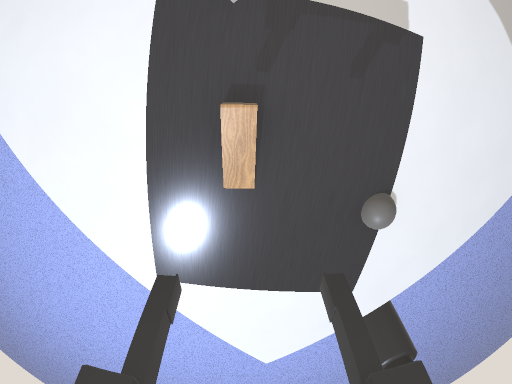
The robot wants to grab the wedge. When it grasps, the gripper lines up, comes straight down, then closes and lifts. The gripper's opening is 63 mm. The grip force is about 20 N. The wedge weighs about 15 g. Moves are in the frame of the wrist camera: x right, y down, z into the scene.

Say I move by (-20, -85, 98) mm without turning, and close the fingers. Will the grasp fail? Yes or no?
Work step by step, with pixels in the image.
Open fingertips: (190, 137) and (266, 136)
Their height above the table: 8 mm
Way in: clear.
The fingers overlap it by 9 mm from their tips.
Width at the pads: 27 mm
Once gripped, the pads press on it head-on.
Weight: about 15 g
Center of mass: (239, 137), 1 mm horizontally from the middle of where it's gripped
The pads can hold that.
Answer: No
